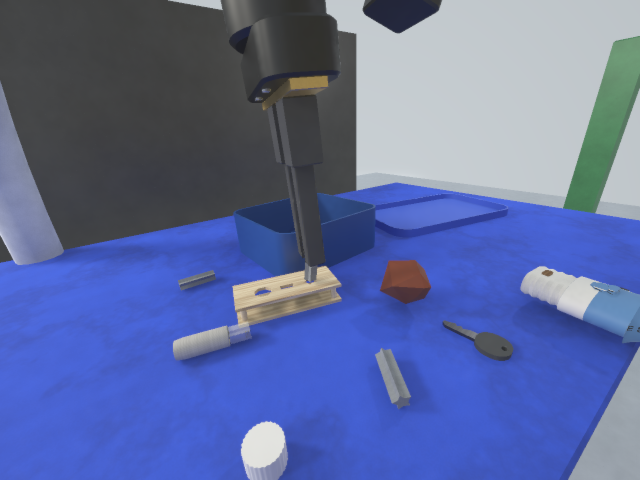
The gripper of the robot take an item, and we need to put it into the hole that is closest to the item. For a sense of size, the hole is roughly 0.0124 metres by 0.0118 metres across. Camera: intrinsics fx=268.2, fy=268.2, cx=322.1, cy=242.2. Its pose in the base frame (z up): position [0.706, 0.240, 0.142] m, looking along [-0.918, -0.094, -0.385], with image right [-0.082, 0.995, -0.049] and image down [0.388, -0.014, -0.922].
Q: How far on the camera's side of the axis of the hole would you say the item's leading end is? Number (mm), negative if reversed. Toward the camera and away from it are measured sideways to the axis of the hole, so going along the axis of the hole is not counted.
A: +1.9

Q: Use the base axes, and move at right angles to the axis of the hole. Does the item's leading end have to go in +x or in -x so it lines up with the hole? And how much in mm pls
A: -x, 1.8 mm

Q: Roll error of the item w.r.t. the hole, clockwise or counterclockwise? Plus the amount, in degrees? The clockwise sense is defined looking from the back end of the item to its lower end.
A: Can't tell exactly from this view: probably between 7 degrees clockwise and 32 degrees counterclockwise. A closer look or another angle would help.

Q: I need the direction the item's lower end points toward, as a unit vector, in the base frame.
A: [0.01, -0.13, -0.99]

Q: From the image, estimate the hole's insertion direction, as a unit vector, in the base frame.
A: [0.00, 0.00, -1.00]

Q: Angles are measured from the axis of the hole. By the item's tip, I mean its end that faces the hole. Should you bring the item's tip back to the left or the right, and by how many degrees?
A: The right, 7°

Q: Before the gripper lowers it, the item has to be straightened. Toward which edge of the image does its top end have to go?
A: Left

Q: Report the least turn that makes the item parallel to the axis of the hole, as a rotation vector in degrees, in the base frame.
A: [7, 1, 0]
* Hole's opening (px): (309, 280)
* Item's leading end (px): (310, 278)
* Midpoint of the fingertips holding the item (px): (311, 258)
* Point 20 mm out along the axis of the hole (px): (308, 261)
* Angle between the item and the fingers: 11 degrees
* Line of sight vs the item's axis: 60 degrees
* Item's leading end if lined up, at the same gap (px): (309, 277)
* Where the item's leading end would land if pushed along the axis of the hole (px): (310, 282)
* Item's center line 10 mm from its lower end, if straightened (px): (309, 268)
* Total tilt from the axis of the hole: 7 degrees
